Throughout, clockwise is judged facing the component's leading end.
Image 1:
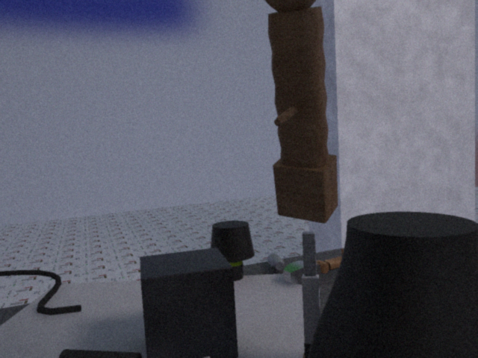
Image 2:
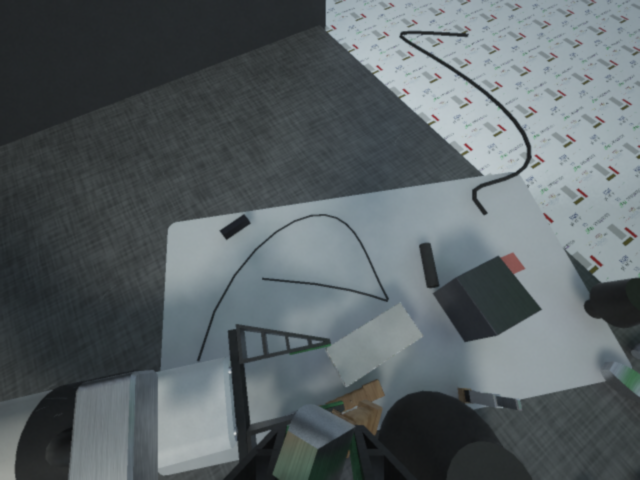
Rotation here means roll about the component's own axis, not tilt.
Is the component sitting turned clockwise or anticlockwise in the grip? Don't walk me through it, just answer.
anticlockwise
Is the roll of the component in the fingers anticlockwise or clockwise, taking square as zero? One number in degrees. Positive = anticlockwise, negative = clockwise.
22
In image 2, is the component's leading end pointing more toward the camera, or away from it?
away
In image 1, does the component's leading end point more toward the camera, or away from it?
away
